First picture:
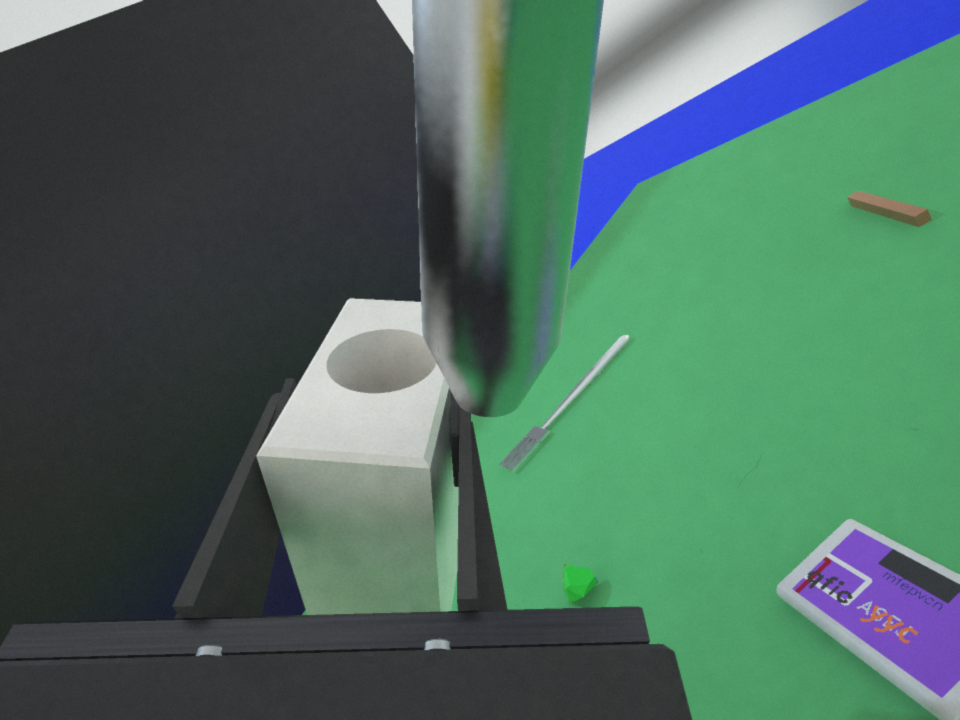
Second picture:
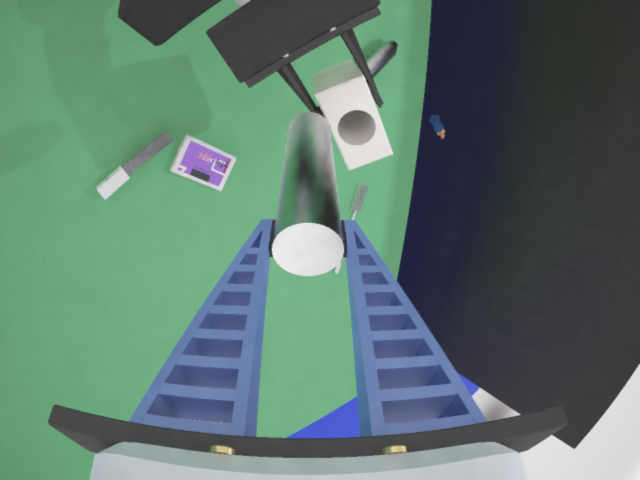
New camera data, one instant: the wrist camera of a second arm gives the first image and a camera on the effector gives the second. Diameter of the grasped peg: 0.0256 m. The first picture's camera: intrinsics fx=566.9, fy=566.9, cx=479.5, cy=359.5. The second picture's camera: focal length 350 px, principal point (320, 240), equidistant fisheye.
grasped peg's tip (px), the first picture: (488, 395)
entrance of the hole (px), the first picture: (382, 358)
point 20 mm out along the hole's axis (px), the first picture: (373, 282)
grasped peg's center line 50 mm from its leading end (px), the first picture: (501, 130)
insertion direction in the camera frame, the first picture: [0.00, 0.81, 0.58]
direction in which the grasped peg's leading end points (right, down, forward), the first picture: [-0.03, 0.83, 0.55]
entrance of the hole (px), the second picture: (356, 128)
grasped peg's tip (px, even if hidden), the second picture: (309, 122)
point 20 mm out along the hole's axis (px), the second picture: (360, 139)
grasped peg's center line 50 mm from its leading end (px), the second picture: (308, 157)
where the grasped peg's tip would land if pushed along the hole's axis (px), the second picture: (309, 119)
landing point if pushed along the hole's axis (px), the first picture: (488, 417)
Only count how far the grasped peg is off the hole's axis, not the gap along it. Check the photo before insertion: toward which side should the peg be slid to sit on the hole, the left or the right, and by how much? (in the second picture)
The right, 30 mm
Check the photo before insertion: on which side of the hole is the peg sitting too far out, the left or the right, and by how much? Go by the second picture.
The left, 30 mm
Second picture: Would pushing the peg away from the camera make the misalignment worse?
No
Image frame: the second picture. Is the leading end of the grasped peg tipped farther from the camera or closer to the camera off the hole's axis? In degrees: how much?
closer, 3°
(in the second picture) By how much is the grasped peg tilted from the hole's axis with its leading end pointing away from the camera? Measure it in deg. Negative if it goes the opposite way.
-3
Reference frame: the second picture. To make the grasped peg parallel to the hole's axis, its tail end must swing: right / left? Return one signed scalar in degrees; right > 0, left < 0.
1
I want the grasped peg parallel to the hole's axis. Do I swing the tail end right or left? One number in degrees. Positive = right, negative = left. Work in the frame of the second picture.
1
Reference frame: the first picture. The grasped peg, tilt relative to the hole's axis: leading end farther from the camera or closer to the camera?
closer
